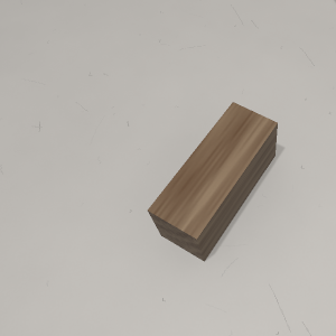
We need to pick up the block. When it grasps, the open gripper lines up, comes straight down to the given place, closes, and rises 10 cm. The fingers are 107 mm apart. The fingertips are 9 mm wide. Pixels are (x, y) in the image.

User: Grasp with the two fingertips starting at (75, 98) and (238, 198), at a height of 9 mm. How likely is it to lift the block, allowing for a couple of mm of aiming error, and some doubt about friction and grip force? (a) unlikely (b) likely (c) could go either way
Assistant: c
